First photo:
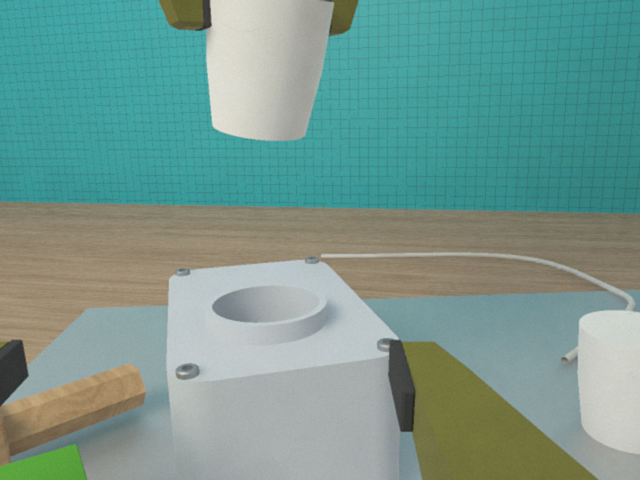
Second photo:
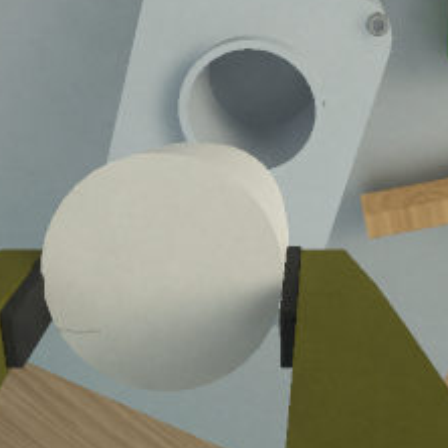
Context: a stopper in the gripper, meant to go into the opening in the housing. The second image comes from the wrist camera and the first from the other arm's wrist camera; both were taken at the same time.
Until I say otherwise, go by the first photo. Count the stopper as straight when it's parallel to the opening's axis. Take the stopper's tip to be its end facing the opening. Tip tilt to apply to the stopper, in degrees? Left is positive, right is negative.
-8°
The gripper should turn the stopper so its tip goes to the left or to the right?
So the tip goes to the right.
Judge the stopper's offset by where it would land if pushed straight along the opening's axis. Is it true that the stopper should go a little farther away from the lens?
No
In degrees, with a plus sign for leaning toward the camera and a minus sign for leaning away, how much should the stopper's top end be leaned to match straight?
-10°
